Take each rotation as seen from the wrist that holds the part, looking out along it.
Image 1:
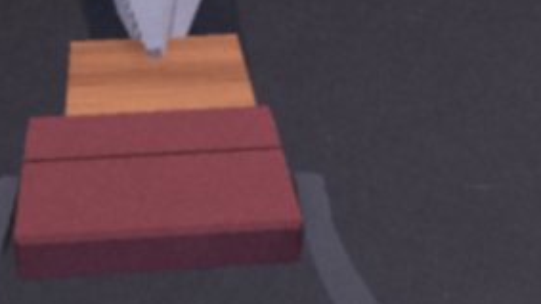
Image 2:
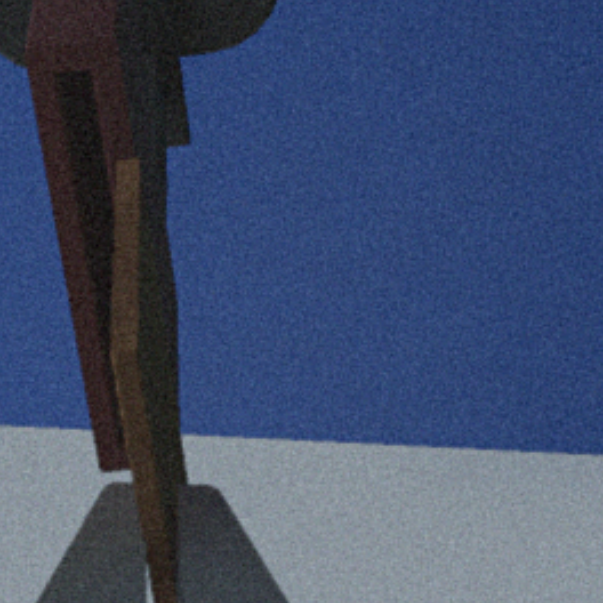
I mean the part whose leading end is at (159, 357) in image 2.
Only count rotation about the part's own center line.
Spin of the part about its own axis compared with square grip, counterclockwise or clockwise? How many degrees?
10° counterclockwise
